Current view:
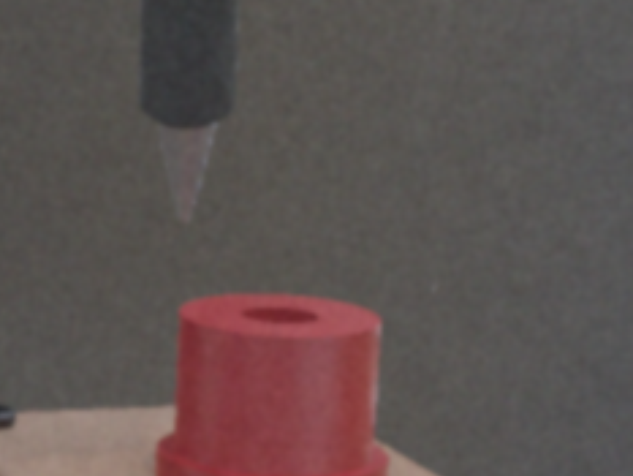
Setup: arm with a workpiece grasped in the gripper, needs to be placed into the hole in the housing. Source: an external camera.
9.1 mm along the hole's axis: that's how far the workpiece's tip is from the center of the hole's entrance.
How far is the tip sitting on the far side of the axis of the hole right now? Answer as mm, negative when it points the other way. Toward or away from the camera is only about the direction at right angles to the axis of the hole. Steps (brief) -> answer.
Tip at (184, 219), hole at (279, 315)
Gap along the axis ≈ 9.1 mm
Pushed straight in, it lands at (180, 295)
Its miss has a component of 14.4 px farther from the camera
Scale that way ≈ 1.76 px/mm
Offset = 14.4 / 1.76 = 8.2 mm
=> 8.2
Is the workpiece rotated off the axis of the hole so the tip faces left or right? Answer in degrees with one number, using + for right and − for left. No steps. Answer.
1
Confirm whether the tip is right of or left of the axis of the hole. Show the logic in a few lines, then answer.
Tip at (184, 219), hole at (279, 315)
Gap along the axis ≈ 9.1 mm
Pushed straight in, it lands at (180, 295)
Its miss has a component of 100.5 px left
Scale that way ≈ 8.65 px/mm
Offset = 100.5 / 8.65 = 11.6 mm
=> left
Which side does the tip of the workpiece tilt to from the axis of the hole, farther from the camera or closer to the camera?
farther
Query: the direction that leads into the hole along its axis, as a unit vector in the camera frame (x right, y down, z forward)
[-0.03, 0.98, 0.21]
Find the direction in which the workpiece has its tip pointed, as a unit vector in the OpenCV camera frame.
[0.03, 0.82, 0.57]
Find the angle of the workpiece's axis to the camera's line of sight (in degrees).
57°
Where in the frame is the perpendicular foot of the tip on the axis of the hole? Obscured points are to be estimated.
(284, 237)
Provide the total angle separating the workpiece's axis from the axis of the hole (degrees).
23°
